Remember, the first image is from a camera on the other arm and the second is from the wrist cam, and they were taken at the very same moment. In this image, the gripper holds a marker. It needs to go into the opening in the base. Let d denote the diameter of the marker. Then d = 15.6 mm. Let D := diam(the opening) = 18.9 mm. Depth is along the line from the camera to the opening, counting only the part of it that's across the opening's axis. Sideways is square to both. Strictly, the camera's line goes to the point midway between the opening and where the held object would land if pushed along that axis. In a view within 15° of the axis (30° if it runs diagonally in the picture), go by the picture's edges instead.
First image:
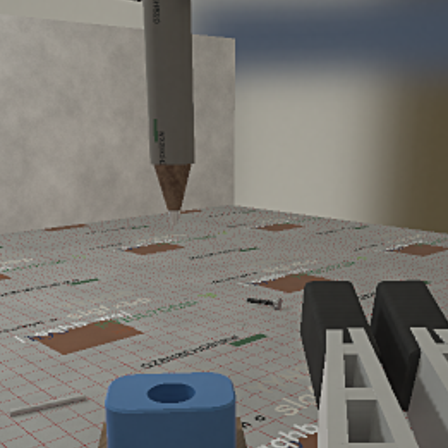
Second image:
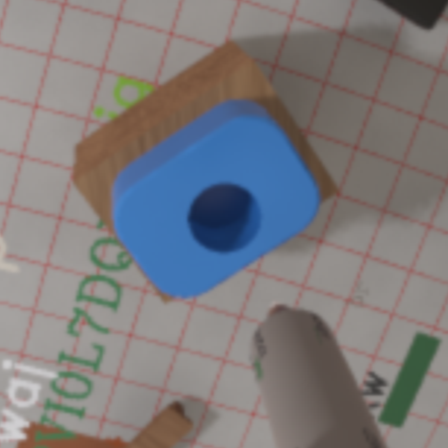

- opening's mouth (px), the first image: [171, 392]
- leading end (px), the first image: [174, 225]
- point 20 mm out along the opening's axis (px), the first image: [169, 344]
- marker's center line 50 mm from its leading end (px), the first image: [169, 75]
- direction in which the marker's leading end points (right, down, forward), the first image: [0.02, 0.96, 0.29]
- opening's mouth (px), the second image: [224, 218]
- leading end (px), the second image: [275, 305]
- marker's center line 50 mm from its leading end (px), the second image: [321, 424]
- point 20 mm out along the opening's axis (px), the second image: [234, 242]
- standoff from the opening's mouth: 0.0649 m
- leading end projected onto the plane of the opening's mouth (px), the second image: [234, 212]
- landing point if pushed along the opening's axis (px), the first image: [178, 392]
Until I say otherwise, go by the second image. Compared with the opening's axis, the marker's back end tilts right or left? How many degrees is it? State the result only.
left, 1 deg
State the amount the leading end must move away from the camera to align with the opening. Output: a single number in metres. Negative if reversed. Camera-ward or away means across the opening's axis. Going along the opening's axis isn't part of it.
0.0005
